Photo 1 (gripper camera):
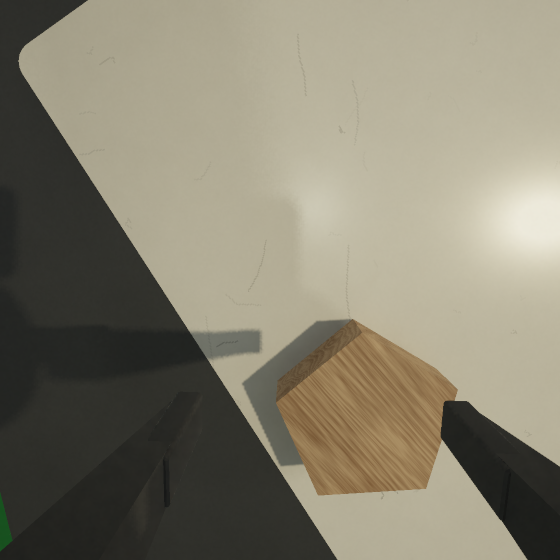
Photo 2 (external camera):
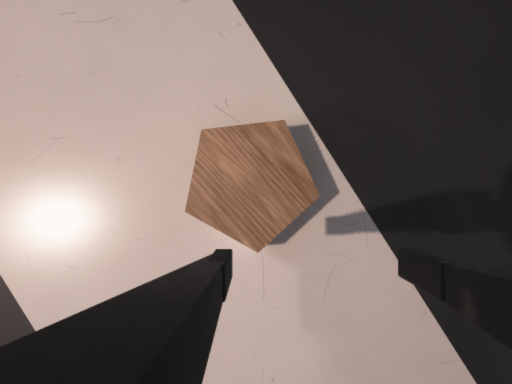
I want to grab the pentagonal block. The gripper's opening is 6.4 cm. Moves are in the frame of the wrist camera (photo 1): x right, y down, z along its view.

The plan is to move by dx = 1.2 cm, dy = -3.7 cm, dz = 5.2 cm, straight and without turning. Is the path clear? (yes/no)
yes

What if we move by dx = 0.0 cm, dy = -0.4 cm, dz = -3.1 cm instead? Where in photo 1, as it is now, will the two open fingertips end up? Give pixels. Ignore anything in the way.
(167, 452) and (517, 465)

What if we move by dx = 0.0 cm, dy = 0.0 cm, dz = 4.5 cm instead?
(227, 369) and (390, 374)

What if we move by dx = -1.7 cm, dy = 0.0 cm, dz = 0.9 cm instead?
(150, 399) and (367, 407)

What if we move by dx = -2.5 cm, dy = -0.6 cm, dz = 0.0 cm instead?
(108, 387) and (345, 395)
